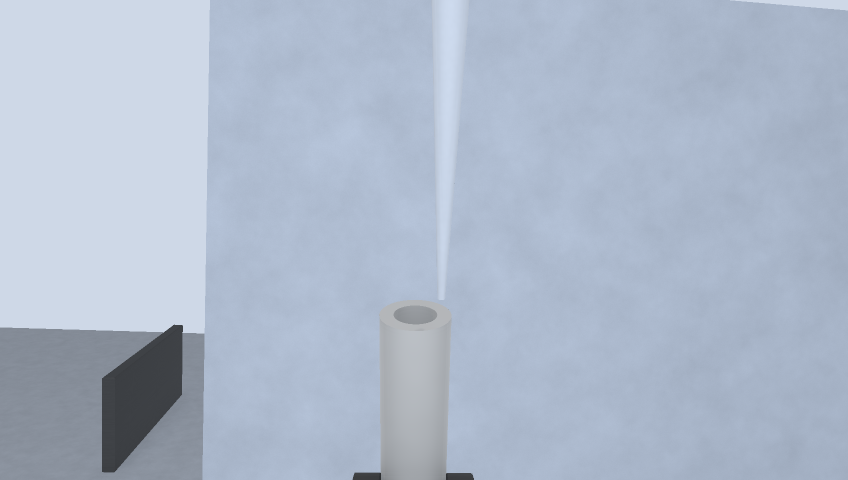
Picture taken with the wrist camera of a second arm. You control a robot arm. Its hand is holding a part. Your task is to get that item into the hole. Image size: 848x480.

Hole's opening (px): [415, 314]
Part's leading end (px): [441, 298]
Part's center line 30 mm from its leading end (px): [447, 87]
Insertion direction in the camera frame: [-0.01, 0.94, 0.33]
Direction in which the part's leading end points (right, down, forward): [-0.02, 0.95, 0.32]
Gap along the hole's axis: 3.7 mm
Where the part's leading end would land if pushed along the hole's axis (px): [440, 321]
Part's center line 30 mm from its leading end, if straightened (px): [447, 87]
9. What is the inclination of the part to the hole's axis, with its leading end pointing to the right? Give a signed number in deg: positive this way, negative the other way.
0
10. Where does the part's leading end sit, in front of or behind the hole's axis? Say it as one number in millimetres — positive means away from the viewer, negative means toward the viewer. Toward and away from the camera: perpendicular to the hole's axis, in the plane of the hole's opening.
-2.1
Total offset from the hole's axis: 4.3 mm
